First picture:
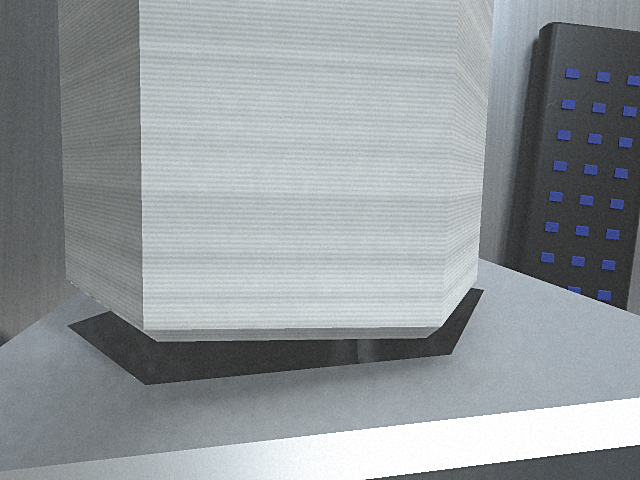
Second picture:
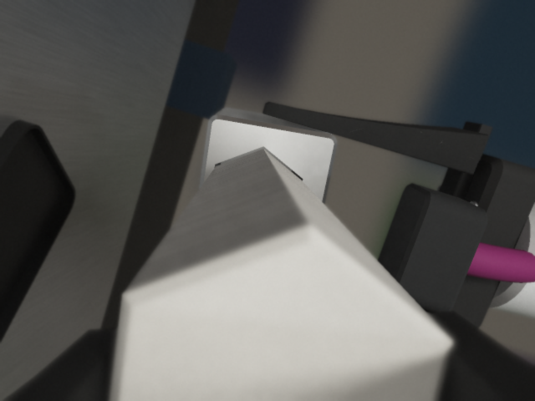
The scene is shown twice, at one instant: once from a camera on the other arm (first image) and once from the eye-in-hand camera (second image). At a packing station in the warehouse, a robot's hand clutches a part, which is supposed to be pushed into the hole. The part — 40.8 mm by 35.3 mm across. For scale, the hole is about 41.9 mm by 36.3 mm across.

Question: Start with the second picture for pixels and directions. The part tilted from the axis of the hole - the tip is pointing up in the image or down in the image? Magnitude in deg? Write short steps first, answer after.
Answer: Tip at (255, 197)
50 mm back along its center line: (257, 224)
If it were straight, that would be at (254, 237)
The difference has a component of 12.6 px up in the image
At about 3.14 px/mm, that's 12.6 / 3.14 = 4.0 mm
Its back end leans asin(4.0 / 50) = 5° that way, so its tip points down in the image
=> 5° down
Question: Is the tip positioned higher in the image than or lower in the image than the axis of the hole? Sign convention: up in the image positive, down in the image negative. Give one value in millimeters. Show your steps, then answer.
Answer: Tip at (255, 197), hole at (255, 196)
Gap along the axis ≈ 1.7 mm
Pushed straight in, it lands at (255, 197)
Its miss has a component of 0.6 px down in the image
Scale that way ≈ 2.36 px/mm
Offset = 0.6 / 2.36 = 0.3 mm
=> -0.3
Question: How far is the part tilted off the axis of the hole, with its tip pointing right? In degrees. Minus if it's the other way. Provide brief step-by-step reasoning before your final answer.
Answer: Tip at (255, 197)
50 mm back along its center line: (257, 224)
If it were straight, that would be at (254, 237)
The difference has a component of 2.8 px right
At about 3.3 px/mm, that's 2.8 / 3.3 = 0.8 mm
Its back end leans asin(0.8 / 50) = 1° that way, so its tip points left
=> -1
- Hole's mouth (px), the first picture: (285, 306)
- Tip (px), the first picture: (281, 291)
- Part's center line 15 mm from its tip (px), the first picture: (284, 138)
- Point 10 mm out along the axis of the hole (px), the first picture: (278, 207)
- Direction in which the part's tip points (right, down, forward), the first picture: [-0.03, 0.99, 0.12]
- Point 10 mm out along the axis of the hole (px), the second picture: (255, 202)
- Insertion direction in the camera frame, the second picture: [-0.03, -0.25, 0.97]
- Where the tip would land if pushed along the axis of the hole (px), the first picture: (282, 307)
